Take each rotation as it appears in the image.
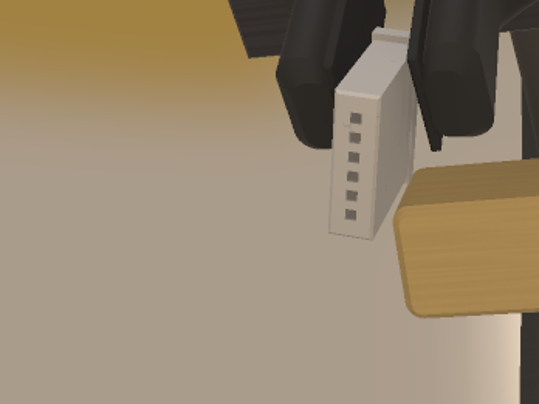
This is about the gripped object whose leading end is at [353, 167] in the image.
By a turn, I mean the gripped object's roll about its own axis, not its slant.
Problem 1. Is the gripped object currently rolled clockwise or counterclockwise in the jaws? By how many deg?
Clockwise, 13°
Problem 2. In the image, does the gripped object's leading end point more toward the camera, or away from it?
Toward
